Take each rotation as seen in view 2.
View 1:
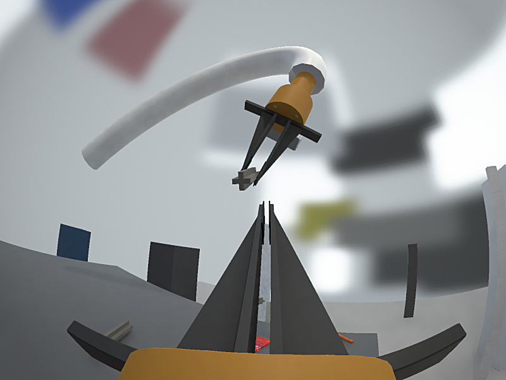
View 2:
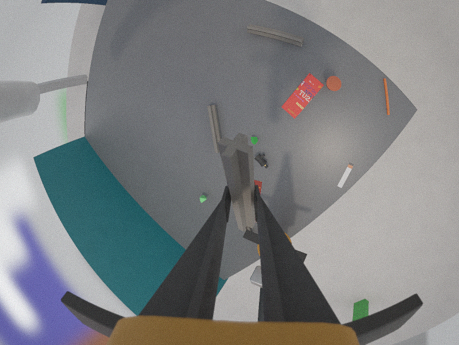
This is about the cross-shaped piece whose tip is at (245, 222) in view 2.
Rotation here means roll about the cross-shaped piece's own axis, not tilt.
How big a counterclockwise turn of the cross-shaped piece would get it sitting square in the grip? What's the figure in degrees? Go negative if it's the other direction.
+29
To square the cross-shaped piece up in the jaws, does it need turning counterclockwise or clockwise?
counterclockwise
